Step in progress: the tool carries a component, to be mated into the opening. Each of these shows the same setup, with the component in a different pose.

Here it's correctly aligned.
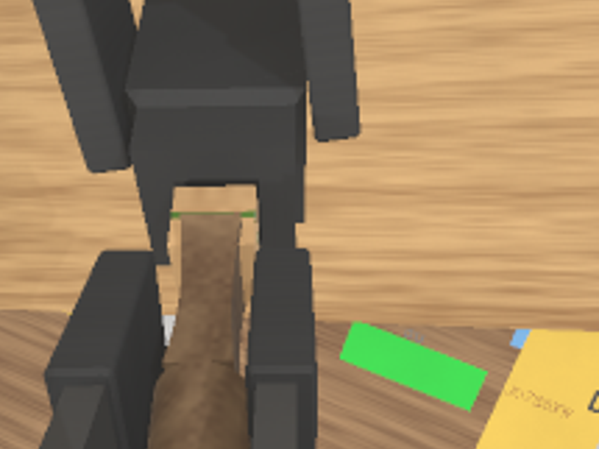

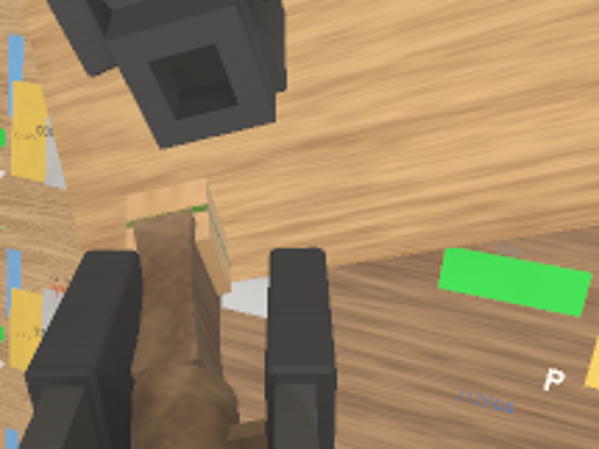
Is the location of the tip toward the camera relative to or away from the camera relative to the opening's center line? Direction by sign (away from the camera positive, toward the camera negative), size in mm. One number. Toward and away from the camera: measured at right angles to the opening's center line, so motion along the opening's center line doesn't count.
0.0
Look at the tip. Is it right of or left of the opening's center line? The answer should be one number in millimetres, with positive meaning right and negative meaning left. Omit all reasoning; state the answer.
-0.1
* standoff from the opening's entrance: 29.0 mm

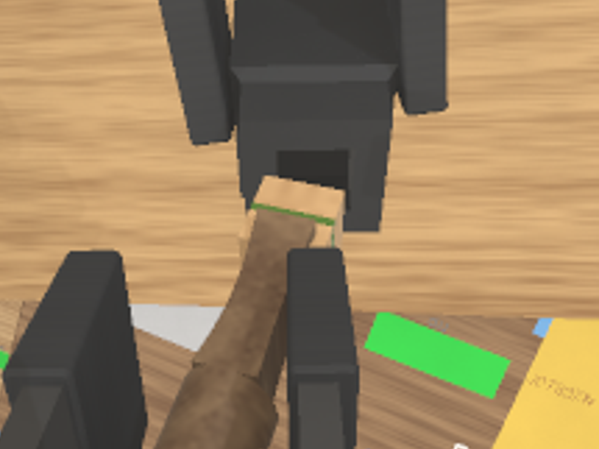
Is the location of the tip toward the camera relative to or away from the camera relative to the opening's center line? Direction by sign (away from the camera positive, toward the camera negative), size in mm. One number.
-4.1
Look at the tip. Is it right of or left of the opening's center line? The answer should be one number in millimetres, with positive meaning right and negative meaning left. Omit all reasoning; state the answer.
-1.4
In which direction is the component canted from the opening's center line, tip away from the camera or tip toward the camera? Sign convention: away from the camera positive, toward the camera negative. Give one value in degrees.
-4
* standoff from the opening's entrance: 10.4 mm

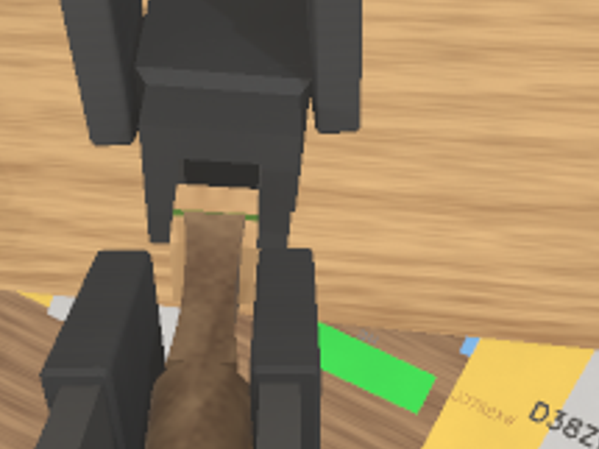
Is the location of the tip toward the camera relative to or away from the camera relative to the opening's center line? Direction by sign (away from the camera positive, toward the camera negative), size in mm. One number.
-0.1
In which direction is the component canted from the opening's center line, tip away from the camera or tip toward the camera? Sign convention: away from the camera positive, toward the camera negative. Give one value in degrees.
0
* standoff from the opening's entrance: 4.5 mm

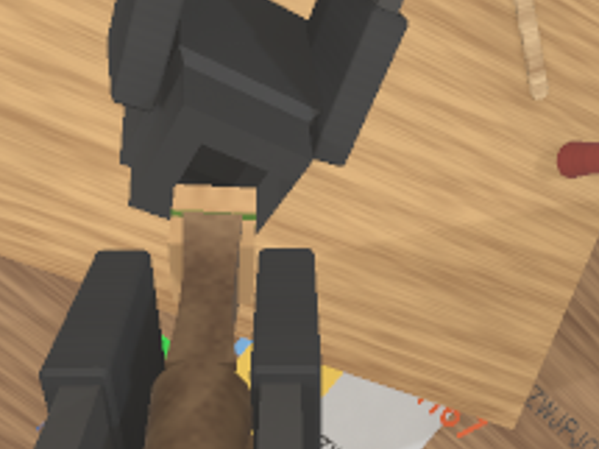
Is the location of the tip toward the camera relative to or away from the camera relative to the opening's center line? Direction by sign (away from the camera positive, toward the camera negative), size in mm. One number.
-5.4
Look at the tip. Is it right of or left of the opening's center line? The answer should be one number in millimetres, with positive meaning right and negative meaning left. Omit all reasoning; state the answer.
-0.4
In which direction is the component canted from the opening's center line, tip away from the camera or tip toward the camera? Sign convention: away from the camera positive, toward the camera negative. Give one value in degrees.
2
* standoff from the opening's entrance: 11.8 mm

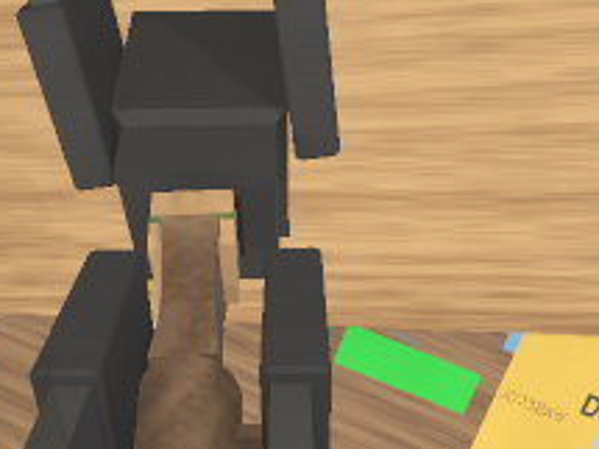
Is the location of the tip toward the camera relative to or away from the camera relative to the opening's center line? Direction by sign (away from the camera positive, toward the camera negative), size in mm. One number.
-1.9
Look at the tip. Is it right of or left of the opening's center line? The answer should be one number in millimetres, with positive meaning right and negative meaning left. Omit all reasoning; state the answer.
-0.9
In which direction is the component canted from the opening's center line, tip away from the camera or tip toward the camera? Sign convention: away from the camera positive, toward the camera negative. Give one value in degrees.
3
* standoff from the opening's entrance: 0.6 mm

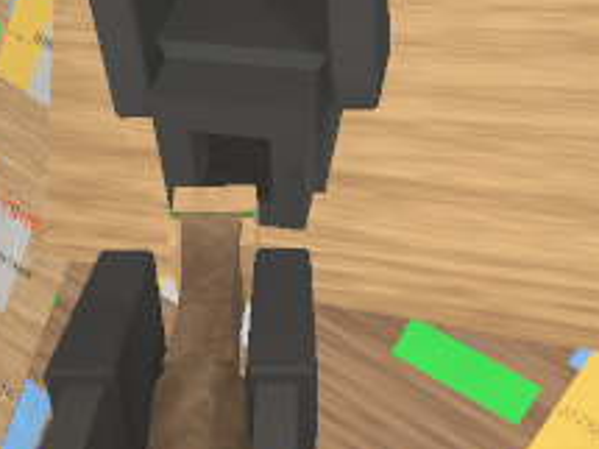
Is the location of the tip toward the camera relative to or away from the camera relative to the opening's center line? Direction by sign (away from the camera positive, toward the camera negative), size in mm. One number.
1.6
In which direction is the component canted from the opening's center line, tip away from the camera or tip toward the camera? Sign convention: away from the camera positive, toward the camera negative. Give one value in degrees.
4
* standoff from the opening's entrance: 7.5 mm

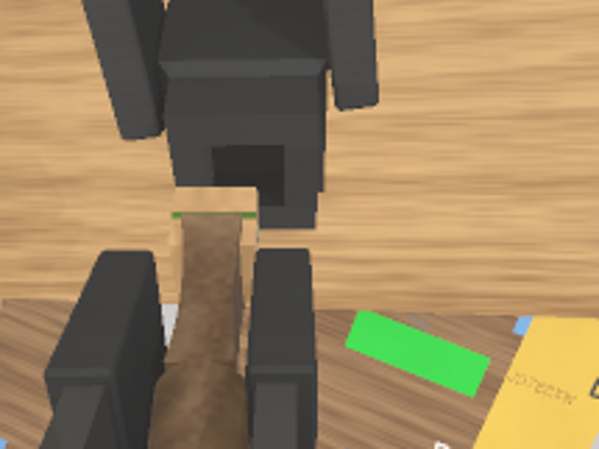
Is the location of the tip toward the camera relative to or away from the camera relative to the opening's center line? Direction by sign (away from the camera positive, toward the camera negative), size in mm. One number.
-0.8
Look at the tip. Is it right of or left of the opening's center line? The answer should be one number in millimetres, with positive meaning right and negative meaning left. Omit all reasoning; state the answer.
-3.3
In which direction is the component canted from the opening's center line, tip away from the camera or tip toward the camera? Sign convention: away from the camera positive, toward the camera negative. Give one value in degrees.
0
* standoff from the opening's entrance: 8.9 mm
